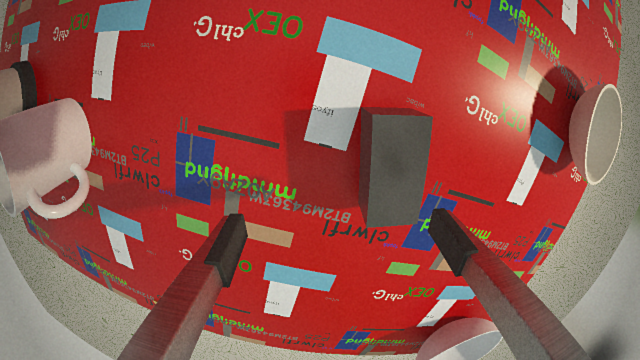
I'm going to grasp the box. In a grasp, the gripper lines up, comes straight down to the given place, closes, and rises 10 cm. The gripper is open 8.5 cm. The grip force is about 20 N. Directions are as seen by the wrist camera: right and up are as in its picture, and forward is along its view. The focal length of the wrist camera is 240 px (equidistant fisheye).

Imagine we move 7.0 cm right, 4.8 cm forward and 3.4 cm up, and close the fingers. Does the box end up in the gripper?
No
